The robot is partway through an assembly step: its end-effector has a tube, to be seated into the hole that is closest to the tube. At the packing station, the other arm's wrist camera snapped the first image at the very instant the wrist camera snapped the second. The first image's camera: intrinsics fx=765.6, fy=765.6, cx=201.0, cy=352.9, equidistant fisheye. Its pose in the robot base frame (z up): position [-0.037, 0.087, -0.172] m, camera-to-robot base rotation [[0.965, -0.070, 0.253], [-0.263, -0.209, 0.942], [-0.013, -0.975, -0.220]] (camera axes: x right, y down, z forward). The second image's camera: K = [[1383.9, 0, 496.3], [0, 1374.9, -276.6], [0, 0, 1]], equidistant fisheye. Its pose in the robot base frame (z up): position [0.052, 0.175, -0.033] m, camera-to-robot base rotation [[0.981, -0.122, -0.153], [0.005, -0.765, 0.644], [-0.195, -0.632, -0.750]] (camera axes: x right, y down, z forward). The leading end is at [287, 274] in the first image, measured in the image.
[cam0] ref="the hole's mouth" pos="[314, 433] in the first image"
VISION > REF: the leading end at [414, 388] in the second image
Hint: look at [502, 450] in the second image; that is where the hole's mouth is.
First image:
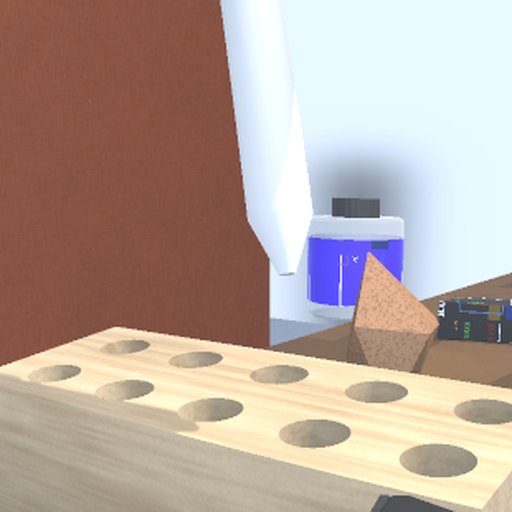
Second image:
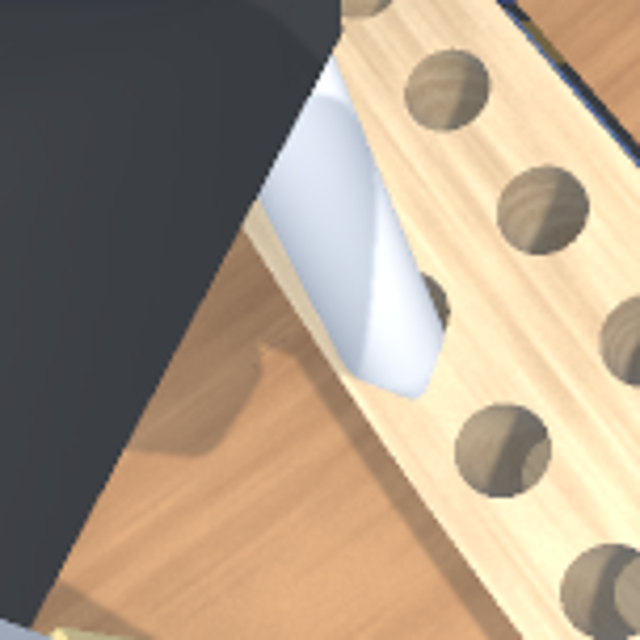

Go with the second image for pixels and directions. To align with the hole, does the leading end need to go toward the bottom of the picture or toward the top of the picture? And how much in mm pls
down, 2.7 mm
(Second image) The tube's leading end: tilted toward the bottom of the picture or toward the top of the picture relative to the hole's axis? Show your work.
Leading end at [414, 388]
30 mm back along its center line: [343, 237]
If it were straight, that would be at [312, 338]
The difference has a component of 106.1 px toward the top of the picture
At about 9.98 px/mm, that's 106.1 / 9.98 = 10.6 mm
Its back end leans asin(10.6 / 30) = 21° that way, so its leading end points toward the bottom of the picture
=> down
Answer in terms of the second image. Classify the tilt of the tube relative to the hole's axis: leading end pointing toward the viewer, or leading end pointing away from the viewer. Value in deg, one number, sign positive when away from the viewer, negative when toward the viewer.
-6
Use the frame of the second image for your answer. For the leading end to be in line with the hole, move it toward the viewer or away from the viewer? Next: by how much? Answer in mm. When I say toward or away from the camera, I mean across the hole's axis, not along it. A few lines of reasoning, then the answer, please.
The second image: leading end at [414, 388], hole at [502, 450]
The first image: leading end at [287, 274], hole at [314, 433]
Let g be the gap along the axis, d the offset away from the second image's camera, and s the offset downward in the second image
s ≈ -2.7 mm
In the second image it looks 12.0 mm out along the axis: 0.29 g + 0.96 d + 0.02 s = 12.0
In the first image it looks 27.5 mm out along the axis: 0.92 g + 0.02 d - 0.39 s = 27.5
Solving: g = 28.7 mm, d = 3.9 mm
=> toward, 3.9 mm
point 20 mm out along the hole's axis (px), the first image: [311, 326]
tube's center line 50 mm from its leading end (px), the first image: [253, 20]
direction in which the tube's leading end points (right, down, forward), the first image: [0.10, 0.99, -0.08]
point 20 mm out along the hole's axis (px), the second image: [457, 432]
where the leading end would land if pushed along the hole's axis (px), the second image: [484, 421]
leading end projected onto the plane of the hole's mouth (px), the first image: [293, 427]
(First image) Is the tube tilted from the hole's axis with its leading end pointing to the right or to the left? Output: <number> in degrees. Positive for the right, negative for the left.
4
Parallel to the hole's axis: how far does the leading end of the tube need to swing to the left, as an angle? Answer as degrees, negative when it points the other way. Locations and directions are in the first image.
4
